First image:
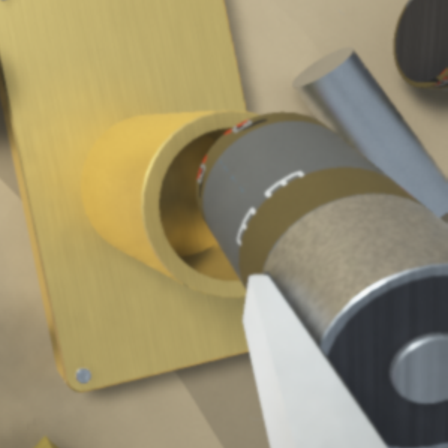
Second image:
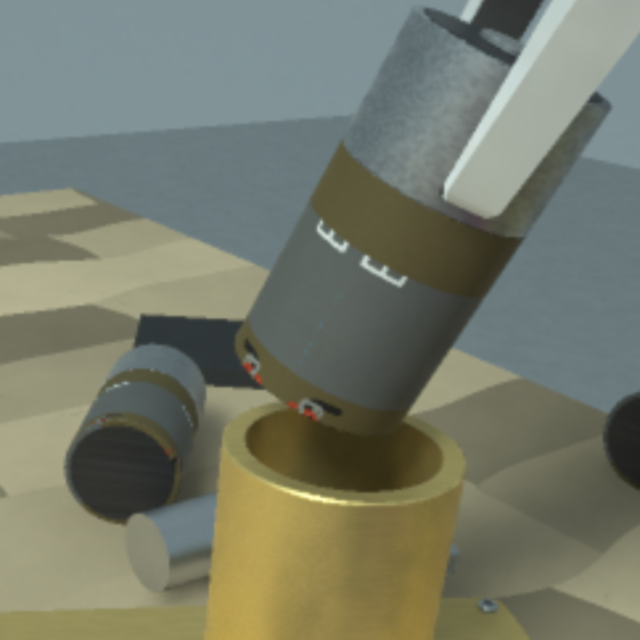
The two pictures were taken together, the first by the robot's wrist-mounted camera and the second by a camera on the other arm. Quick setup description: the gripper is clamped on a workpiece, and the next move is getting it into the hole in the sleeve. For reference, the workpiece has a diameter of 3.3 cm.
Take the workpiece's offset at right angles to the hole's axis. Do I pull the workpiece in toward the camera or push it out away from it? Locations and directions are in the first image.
Pull it in toward the camera, 2.7 mm.
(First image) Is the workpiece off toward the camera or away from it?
away
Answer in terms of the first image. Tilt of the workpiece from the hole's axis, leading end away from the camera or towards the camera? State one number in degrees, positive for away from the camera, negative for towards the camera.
1
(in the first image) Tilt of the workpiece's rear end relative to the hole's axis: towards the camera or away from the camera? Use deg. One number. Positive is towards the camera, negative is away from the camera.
1
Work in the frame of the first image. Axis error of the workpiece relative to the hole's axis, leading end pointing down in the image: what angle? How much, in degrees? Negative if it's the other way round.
-22
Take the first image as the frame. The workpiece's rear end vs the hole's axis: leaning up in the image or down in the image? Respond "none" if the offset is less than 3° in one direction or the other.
down
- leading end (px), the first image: (271, 182)
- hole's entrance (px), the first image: (233, 204)
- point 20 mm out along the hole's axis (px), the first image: (276, 213)
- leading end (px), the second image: (317, 379)
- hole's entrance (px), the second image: (342, 445)
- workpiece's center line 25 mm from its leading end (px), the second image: (388, 260)
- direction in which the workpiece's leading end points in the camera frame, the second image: [-0.38, 0.76, 0.53]
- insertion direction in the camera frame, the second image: [-0.03, 0.89, 0.45]
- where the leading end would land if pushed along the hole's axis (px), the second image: (310, 434)
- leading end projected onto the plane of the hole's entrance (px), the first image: (248, 179)
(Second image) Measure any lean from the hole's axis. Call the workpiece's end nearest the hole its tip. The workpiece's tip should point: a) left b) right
b
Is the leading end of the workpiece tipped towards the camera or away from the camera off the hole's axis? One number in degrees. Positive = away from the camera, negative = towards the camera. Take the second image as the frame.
3
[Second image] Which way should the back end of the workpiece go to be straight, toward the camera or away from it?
Away from the camera, by 3°.
